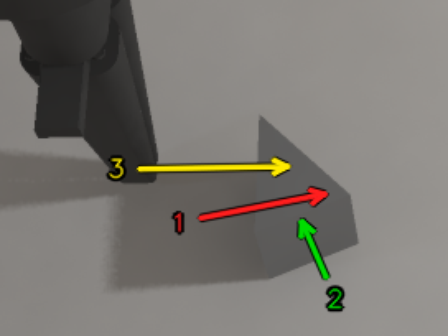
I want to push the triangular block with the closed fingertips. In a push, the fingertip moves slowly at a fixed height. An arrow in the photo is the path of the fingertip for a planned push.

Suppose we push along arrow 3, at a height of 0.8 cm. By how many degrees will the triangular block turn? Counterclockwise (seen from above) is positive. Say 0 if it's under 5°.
-34
